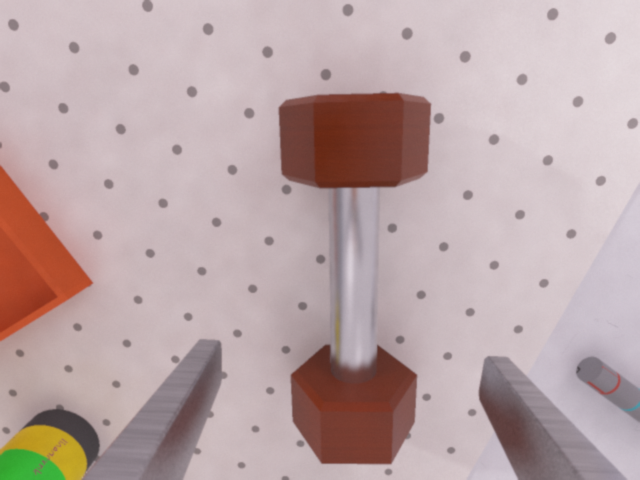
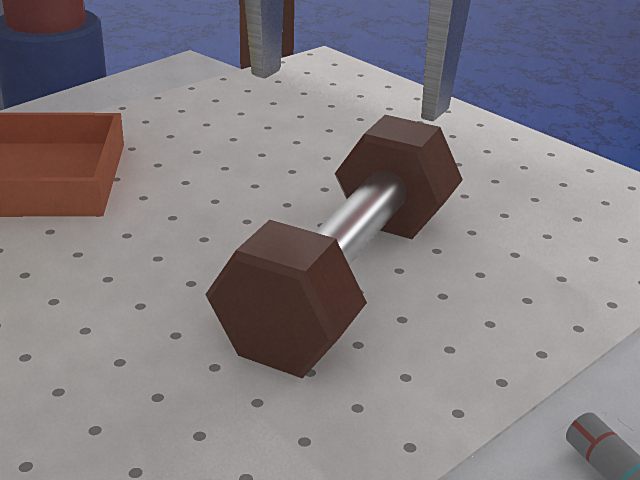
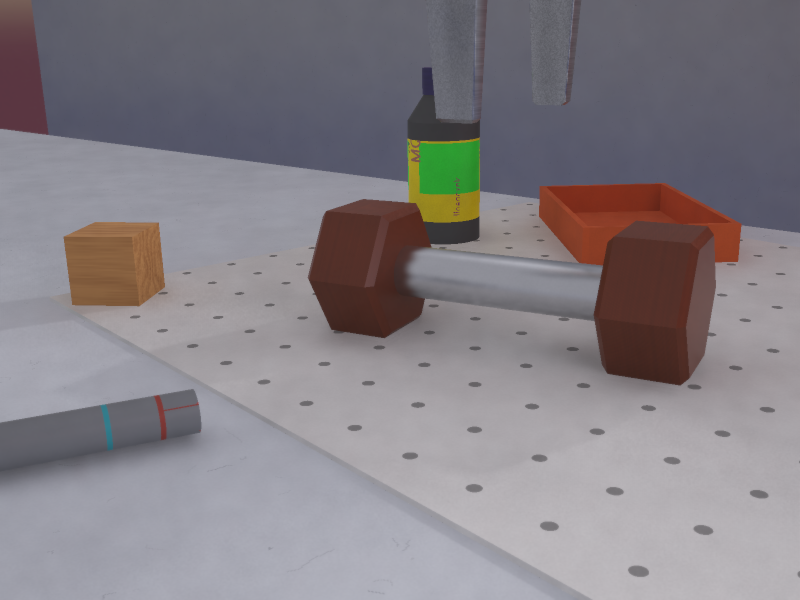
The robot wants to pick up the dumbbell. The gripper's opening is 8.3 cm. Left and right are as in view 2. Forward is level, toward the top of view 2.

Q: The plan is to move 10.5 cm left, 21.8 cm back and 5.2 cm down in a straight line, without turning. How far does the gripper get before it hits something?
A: All the way
